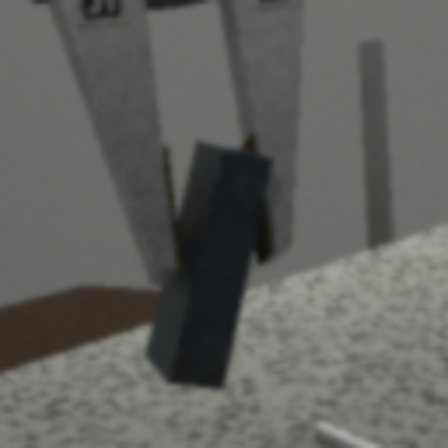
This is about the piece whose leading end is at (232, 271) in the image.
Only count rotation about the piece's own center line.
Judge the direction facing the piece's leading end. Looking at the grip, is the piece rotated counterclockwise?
no
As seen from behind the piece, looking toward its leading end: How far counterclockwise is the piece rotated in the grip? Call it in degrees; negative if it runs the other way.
19
